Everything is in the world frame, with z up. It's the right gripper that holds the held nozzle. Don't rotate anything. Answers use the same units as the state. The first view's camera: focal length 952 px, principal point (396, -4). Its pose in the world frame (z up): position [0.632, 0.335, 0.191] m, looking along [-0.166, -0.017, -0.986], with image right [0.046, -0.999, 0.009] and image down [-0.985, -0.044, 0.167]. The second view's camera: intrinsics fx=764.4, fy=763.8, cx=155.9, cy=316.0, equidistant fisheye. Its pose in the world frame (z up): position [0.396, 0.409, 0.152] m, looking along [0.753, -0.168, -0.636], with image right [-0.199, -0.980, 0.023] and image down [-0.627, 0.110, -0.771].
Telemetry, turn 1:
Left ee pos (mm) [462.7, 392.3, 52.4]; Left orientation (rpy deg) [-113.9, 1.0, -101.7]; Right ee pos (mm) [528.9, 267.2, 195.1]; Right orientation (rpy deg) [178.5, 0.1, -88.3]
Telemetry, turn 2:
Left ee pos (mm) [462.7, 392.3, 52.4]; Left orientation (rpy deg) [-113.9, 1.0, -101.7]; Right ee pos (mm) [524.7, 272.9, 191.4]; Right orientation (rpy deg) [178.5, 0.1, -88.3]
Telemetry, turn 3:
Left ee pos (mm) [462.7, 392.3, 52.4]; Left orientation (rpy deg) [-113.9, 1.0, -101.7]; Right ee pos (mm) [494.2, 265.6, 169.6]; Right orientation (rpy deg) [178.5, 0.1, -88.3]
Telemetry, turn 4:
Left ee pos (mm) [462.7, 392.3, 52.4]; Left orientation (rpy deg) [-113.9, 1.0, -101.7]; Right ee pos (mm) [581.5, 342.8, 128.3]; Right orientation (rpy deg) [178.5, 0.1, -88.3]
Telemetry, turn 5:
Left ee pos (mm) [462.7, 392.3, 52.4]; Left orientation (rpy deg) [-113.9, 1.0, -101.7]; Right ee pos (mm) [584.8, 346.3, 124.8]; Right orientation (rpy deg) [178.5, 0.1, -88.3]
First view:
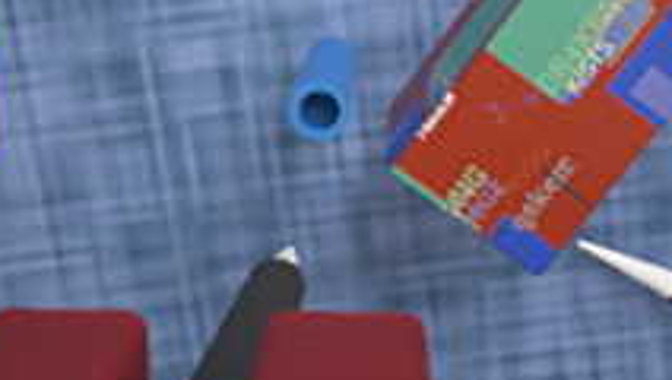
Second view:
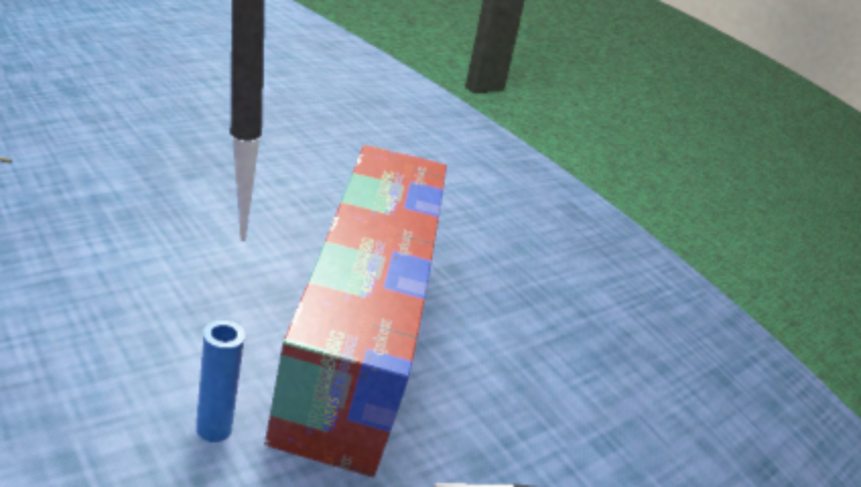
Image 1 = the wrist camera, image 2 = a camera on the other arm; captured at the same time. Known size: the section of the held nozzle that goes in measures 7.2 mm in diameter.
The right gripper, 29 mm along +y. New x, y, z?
[584.8, 375.3, 124.8]

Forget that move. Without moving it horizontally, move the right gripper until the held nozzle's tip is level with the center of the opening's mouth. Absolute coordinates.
[584.8, 346.3, 80.6]

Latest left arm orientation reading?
[-113.9, 1.0, -101.7]
